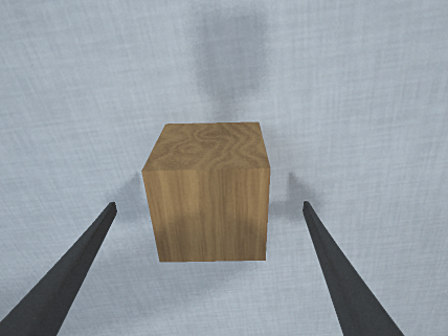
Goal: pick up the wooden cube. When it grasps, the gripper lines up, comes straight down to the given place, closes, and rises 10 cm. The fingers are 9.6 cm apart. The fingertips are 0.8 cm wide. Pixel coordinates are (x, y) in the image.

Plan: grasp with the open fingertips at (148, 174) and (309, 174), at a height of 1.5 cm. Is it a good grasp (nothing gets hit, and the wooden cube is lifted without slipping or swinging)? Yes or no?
Yes
